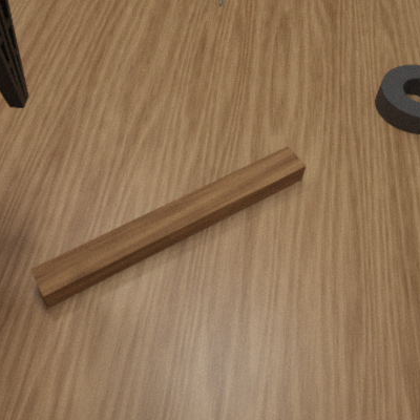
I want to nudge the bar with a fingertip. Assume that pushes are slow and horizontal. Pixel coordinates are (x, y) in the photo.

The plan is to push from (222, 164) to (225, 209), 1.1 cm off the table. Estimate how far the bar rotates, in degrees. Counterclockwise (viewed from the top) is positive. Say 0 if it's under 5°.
-15
